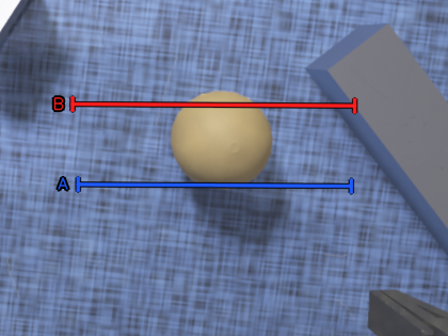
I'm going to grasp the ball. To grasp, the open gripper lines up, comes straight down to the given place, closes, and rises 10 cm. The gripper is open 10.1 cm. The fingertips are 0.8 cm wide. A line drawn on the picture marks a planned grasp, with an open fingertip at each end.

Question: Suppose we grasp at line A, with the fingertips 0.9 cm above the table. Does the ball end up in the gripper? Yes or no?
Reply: No
